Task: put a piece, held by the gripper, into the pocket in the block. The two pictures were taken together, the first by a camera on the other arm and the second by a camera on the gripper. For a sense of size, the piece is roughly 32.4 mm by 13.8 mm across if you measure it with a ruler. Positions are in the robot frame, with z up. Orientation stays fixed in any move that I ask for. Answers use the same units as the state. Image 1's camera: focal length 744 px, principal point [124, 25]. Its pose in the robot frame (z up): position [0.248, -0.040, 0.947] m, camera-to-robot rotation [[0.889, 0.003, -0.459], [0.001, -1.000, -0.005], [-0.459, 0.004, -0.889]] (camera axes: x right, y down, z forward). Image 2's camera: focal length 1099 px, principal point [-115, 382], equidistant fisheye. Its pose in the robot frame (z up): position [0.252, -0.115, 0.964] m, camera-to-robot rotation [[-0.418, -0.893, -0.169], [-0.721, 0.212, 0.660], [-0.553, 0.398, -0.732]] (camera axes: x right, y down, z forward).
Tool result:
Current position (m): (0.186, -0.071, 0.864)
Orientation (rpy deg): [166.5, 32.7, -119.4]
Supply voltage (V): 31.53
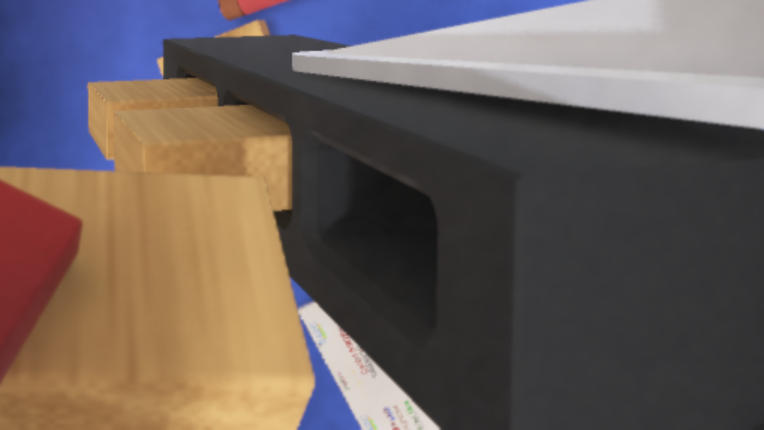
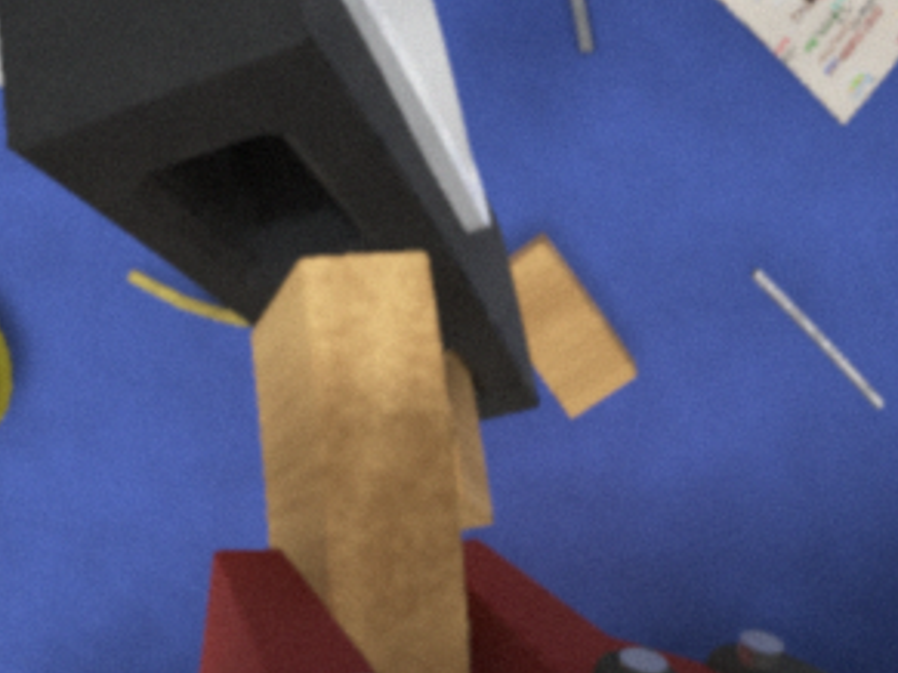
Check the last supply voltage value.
31.53 V

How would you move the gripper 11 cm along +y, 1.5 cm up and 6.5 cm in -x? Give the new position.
(0.121, 0.039, 0.879)
